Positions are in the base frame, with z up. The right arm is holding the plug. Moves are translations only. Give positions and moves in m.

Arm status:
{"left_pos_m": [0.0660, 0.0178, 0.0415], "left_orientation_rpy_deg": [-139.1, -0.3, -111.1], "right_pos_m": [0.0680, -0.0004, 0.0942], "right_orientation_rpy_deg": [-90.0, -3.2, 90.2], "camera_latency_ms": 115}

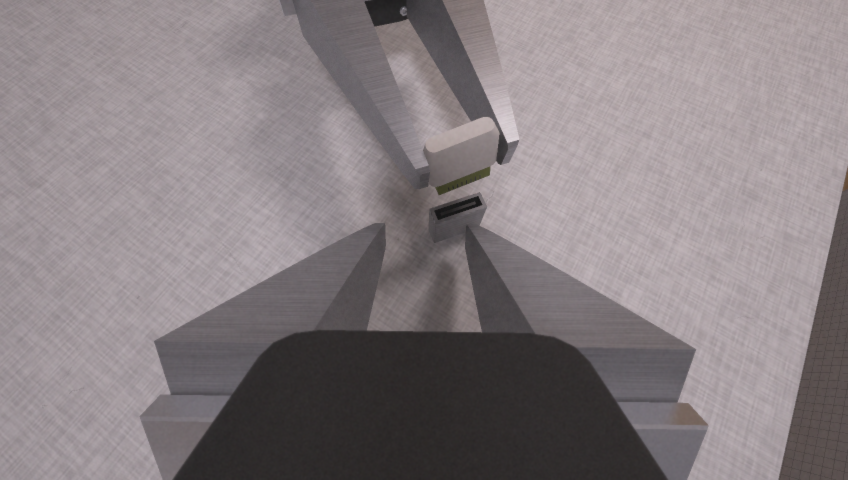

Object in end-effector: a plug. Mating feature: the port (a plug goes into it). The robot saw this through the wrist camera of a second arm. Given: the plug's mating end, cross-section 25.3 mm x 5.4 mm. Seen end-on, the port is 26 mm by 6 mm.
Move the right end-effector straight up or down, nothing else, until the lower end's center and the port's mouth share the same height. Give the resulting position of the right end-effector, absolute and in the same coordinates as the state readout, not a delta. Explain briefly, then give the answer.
Now at [0.0680, -0.0004, 0.0942]
Move by [0.0000, 0.0000, -0.0275]
x: 0.0680 + 0.0000 = 0.0680
y: -0.0004 + 0.0000 = -0.0004
z: 0.0942 - 0.0275 = 0.0667
Final answer: [0.0680, -0.0004, 0.0667]
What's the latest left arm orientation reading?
[-139.1, -0.3, -111.1]
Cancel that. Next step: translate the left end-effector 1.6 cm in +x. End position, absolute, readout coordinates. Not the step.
[0.0820, 0.0178, 0.0415]
